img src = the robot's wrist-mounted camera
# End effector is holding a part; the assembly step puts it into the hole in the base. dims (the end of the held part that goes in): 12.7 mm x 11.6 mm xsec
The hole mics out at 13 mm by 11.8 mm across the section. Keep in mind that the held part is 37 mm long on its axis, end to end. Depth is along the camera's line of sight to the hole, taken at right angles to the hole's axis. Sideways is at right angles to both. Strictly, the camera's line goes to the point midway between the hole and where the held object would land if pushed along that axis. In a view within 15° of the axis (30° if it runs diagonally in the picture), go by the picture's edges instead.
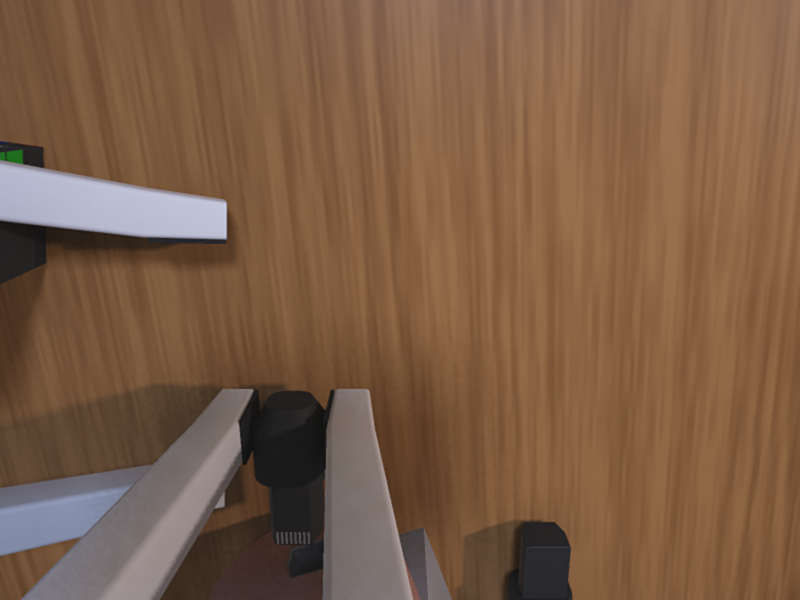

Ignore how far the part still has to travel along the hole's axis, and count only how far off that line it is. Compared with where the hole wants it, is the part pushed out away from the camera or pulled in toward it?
Pushed out
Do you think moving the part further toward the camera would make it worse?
No
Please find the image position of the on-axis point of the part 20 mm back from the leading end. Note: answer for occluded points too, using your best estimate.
(293, 462)
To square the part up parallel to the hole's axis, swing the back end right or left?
left
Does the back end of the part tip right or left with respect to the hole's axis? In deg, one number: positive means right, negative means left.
17
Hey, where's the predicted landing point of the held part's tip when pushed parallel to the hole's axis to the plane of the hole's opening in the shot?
(309, 555)
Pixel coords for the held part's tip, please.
(297, 530)
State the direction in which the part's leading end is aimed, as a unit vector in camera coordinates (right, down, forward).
[0.00, 0.95, 0.31]
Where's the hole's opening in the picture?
(311, 556)
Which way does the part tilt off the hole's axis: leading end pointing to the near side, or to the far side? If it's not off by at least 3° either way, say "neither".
far side
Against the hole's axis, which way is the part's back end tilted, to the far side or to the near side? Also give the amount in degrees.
8° to the near side
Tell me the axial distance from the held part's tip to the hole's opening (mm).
8.1
